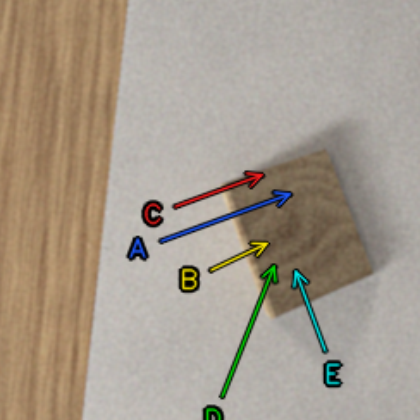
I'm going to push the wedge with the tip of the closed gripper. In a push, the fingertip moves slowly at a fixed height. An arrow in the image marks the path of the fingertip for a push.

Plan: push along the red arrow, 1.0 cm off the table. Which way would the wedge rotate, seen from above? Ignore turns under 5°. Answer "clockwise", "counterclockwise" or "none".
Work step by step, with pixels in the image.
The push goes from (175, 206) to (261, 175).
In the image, it goes mostly right.
The center of mass is at (283, 235).
The push's line passes above the center of mass.
Pushing right, above the center of mass, turns it clockwise.
Answer: clockwise
